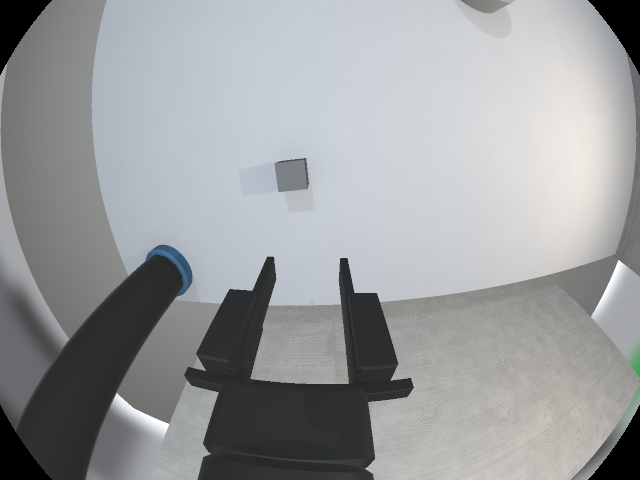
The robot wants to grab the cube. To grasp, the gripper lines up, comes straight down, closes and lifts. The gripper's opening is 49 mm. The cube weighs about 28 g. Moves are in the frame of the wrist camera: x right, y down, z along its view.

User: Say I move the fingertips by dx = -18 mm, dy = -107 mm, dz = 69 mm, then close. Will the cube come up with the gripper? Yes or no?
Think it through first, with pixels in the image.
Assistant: Open fingertips: (273, 163) and (317, 163)
Their height above the table: 14 mm
Way in: clear.
The fingers overlap it by 18 mm from their tips.
Width at the pads: 31 mm
Once gripped, the pads press on it head-on.
Weight: about 28 g
Center of mass: (292, 174), 11 mm horizontally from the middle of where it's gripped
The pads can hold that.
Answer: Yes

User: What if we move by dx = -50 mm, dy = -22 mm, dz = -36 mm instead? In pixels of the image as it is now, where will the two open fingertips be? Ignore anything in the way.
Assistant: (193, 240) and (262, 241)

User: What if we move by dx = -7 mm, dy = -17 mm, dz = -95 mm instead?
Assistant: (204, 253) and (342, 256)
